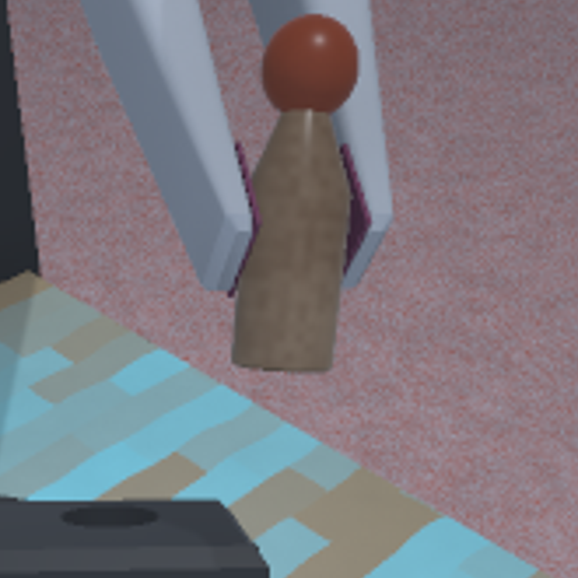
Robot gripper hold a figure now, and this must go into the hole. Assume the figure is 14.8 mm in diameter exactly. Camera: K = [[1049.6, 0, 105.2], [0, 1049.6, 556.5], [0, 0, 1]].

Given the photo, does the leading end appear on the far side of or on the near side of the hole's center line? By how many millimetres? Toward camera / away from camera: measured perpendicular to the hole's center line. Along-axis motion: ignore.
Hard to tell from this view: somewhere between 5 mm to the near side and 5 mm to the far side. I'd look again from closer, or from another side.

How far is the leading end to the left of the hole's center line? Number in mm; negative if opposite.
-25

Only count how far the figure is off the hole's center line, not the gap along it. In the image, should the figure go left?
Yes

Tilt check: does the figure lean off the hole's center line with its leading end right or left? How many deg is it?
left, 4 degrees

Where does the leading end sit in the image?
[281, 367]

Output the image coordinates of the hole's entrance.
[109, 516]

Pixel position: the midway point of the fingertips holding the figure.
[297, 261]

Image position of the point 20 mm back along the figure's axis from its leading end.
[294, 223]

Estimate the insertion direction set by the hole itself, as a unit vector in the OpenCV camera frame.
[0.01, 0.97, 0.25]

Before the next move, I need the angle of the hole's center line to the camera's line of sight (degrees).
78 degrees

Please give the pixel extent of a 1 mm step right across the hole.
6.5

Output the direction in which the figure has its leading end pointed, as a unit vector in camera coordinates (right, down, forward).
[-0.05, 0.96, 0.27]

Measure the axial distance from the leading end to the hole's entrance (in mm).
23 mm

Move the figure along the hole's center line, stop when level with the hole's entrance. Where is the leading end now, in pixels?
[276, 518]
